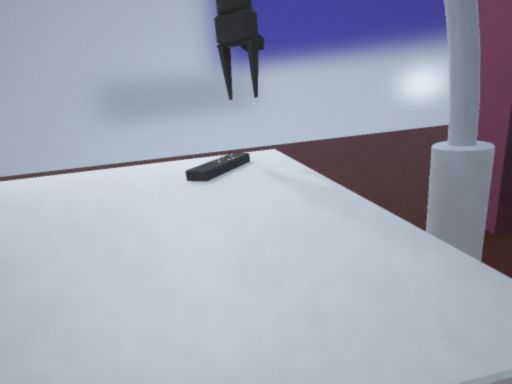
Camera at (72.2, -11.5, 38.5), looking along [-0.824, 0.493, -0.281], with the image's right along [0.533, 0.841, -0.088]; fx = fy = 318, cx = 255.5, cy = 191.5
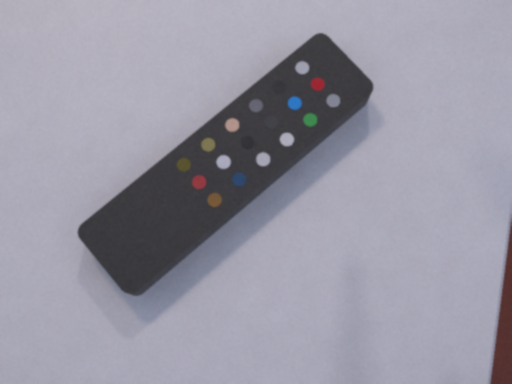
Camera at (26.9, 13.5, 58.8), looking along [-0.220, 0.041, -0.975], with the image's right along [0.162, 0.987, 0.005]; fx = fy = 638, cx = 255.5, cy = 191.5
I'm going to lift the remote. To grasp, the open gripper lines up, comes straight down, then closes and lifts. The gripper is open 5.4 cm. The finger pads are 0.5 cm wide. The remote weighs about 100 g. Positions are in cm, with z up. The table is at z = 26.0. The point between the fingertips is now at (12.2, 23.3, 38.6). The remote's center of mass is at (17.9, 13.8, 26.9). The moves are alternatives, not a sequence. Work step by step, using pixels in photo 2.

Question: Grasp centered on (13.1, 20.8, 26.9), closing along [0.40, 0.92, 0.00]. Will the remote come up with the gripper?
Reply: Open fingertips: (296, 46) and (394, 69)
Their height above the table: 0.9 cm
Way in: clear.
The fingers overlap it by 0.8 cm from their tips.
They meet a corner or a slope.
That's too steep for friction to hold.
Answer: No

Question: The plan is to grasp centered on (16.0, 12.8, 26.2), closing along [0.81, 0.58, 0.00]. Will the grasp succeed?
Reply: Open fingertips: (173, 100) and (244, 168)
Their height above the table: 0.2 cm
Way in: a finger hits the remote at (241, 162).
Answer: No.

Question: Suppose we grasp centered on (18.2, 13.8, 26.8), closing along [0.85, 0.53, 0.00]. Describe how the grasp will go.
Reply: Open fingertips: (198, 130) and (266, 205)
Their height above the table: 0.8 cm
Way in: clear.
The fingers overlap it by 1.0 cm from their tips.
Width at the pads: 4.3 cm
Once gripped, the pads press on it head-on.
Weight: about 100 g
Center of mass: (230, 161), 0.1 cm horizontally from the middle of where it's gripped
The pads can hold that.
Answer: It's held firmly, and lifts cleanly.
